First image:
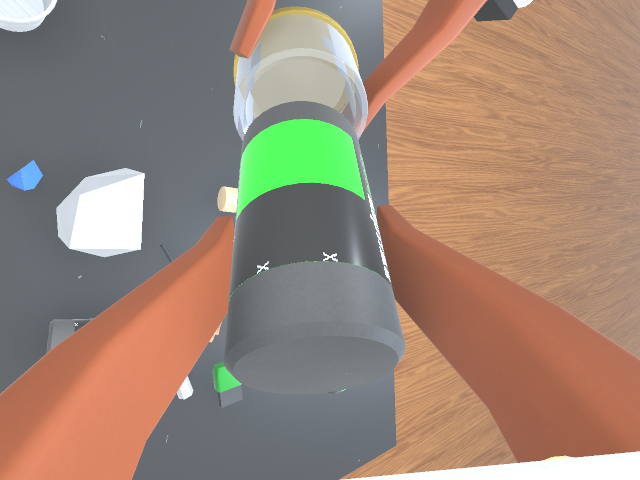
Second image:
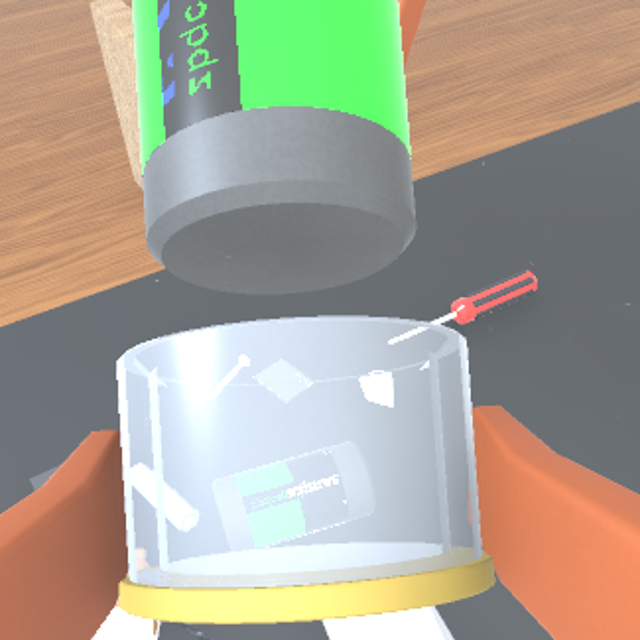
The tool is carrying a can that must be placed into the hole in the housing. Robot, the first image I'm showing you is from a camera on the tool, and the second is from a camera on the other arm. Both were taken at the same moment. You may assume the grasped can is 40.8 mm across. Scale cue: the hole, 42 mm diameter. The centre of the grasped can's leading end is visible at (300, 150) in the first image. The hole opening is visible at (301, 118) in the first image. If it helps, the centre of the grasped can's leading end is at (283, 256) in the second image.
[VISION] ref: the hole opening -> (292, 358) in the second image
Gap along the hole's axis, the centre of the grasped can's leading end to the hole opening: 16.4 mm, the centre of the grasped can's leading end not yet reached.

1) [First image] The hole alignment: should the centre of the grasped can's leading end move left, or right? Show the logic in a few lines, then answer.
Leading end at (300, 150), hole at (301, 118)
Gap along the axis ≈ 16.4 mm
Pushed straight in, it lands at (298, 124)
Its miss has a component of 4.6 px left
Scale that way ≈ 2.63 px/mm
Offset = 4.6 / 2.63 = 1.7 mm
Answer: right

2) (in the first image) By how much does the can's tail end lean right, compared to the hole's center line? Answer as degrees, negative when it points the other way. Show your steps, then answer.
Leading end at (300, 150)
50 mm back along its center line: (309, 267)
If it were straight, that would be at (313, 264)
The difference has a component of 4.5 px left
At about 3.72 px/mm, that's 4.5 / 3.72 = 1.2 mm
Its tail end leans asin(1.2 / 50) = 1° that way, so its leading end points right
Answer: -1

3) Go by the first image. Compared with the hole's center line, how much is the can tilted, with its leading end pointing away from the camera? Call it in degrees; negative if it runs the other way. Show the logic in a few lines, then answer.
If it were straight, the can would be seen about 36° from end-on
It's seen about 38° from end-on
Its tail end leans 38 - 36 = 2° away from the camera, so its leading end points toward the camera
Answer: -2

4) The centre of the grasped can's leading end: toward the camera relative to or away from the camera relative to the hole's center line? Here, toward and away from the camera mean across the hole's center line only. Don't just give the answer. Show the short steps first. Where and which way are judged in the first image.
The first image: leading end at (300, 150), hole at (301, 118)
The second image: leading end at (283, 256), hole at (292, 358)
Let g be the gap along the axis, d the offset away from the first image's camera, and s the offset to the right in the first image
s ≈ -1.8 mm
In the first image it looks 10.7 mm out along the axis: 0.53 g + 0.85 d + 0.01 s = 10.7
In the second image it looks 15.5 mm out along the axis: 0.98 g - 0.13 d + 0.13 s = 15.5
Solving: g = 16.4 mm, d = 2.4 mm
Answer: away
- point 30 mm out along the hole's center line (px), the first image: (308, 169)
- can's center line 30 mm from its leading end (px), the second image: (270, 68)
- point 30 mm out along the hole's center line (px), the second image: (279, 158)
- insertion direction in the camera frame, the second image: [0.07, 1.00, -0.03]
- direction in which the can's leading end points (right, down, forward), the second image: [0.07, 1.00, -0.07]
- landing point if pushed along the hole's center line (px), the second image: (290, 362)

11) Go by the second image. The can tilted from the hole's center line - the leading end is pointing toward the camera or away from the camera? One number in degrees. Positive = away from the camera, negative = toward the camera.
-2

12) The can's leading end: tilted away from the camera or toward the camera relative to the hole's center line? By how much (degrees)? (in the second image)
toward, 2°
